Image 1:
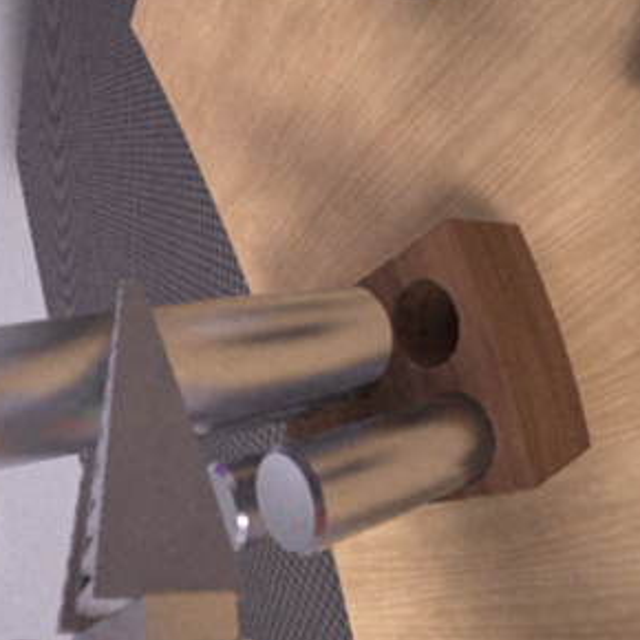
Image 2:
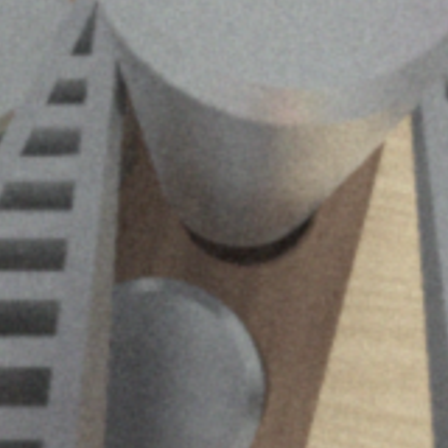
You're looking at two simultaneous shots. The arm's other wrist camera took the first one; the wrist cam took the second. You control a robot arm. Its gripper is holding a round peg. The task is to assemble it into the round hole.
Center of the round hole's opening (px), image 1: (423, 324)
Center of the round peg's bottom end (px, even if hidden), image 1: (357, 335)
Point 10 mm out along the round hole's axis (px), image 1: (405, 327)
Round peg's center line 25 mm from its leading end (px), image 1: (299, 345)
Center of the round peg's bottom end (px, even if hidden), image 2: (241, 163)
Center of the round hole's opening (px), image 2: (245, 192)
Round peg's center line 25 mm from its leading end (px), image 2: (246, 141)
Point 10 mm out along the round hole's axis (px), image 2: (244, 184)
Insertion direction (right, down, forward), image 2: [0.01, 0.28, 0.96]
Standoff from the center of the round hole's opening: 33.9 mm
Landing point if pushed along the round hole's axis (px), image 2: (245, 192)
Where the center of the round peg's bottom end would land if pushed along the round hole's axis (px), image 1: (423, 324)
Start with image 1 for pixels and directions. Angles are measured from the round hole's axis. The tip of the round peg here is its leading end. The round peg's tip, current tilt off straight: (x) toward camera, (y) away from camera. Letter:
y
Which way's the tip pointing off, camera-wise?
Away from the camera.
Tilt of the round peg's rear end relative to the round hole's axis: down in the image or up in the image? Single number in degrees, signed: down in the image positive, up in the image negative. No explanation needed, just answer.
1
